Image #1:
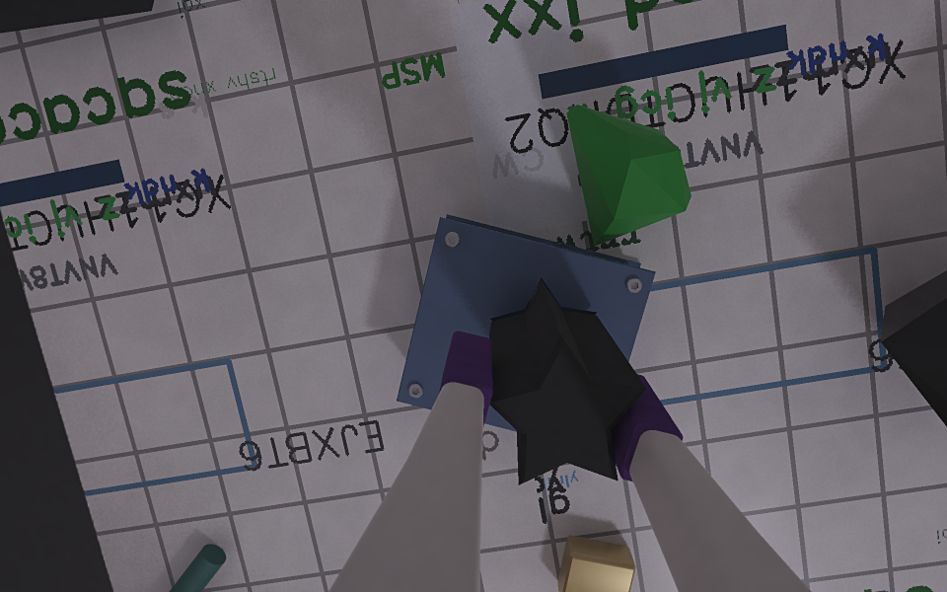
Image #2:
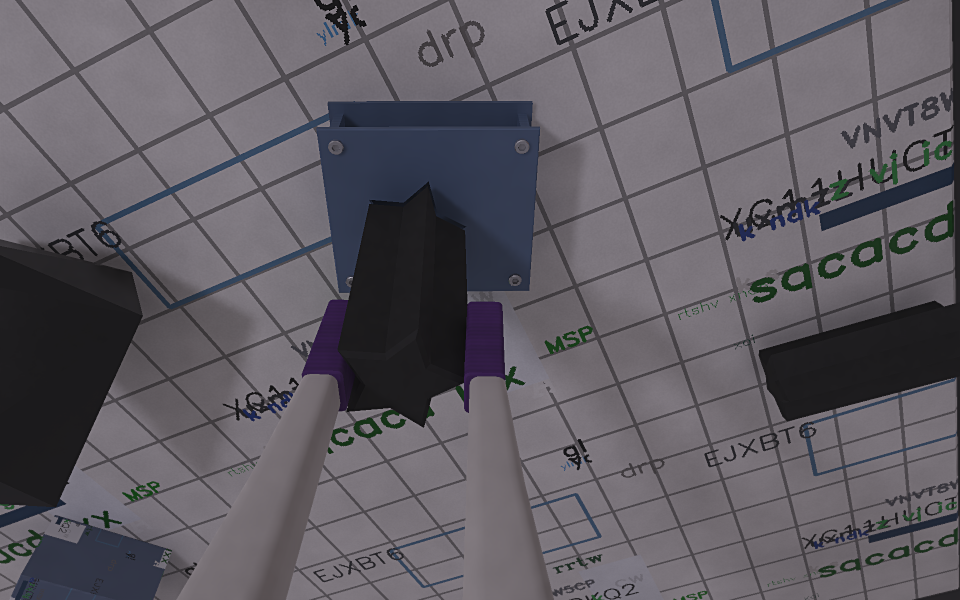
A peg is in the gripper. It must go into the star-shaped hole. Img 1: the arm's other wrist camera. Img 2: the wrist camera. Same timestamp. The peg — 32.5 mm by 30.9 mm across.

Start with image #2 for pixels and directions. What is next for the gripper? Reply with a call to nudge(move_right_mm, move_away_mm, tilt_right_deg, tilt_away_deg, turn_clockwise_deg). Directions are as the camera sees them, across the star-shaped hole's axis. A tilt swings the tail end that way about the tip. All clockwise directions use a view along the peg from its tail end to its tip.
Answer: nudge(0.0, 0.2, 0, 0, 0)
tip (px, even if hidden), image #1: (544, 334)
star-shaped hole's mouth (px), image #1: (544, 332)
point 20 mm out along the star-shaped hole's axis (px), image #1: (548, 347)
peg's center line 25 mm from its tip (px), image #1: (549, 354)
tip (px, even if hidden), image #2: (413, 229)
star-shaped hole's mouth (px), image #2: (414, 227)
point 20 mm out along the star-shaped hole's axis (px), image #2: (411, 258)
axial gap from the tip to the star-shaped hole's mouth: 1.8 mm
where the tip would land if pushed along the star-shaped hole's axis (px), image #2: (414, 226)
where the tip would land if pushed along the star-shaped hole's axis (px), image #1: (544, 333)
